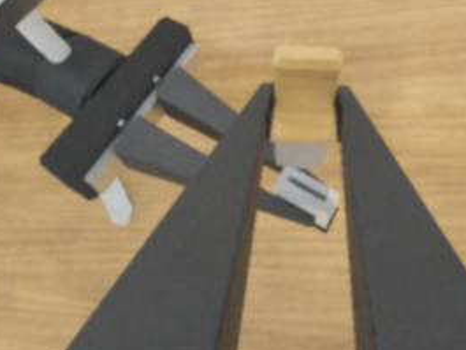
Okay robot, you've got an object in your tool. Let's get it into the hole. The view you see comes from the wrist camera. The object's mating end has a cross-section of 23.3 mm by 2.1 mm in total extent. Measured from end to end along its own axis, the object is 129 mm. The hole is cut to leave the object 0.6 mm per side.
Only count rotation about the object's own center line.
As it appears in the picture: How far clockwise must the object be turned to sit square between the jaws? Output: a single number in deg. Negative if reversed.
0
